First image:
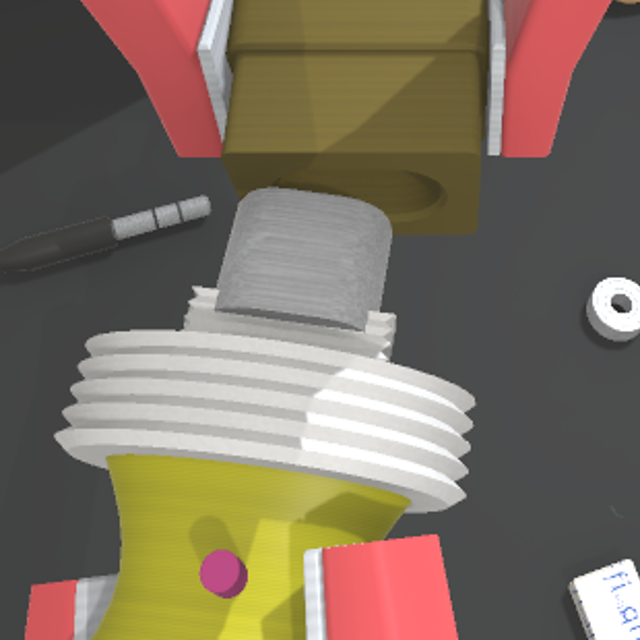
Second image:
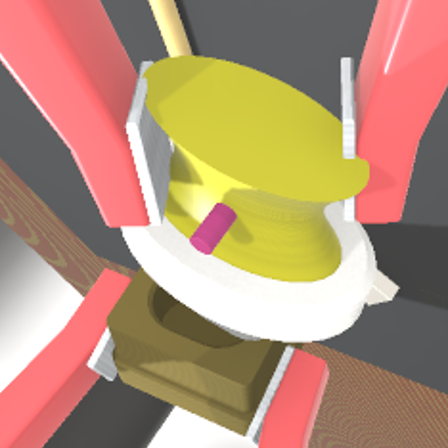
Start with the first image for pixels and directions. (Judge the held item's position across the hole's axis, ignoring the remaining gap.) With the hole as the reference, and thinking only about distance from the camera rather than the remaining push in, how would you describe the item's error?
Further from the camera than the target

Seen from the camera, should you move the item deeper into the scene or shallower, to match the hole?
Shallower

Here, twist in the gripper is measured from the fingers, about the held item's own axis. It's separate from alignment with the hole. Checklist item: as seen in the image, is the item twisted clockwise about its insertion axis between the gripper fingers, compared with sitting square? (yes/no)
Yes

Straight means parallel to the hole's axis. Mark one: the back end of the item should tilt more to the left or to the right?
right

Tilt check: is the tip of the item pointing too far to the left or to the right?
right

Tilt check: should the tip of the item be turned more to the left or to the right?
left

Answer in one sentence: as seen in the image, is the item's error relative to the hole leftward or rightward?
Its error is leftward.

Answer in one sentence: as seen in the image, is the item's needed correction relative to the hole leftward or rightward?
Its needed correction is rightward.

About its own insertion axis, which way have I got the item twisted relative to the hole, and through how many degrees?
Clockwise, through 5 degrees.

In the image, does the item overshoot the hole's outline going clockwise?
Yes.

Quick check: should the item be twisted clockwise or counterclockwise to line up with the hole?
counterclockwise
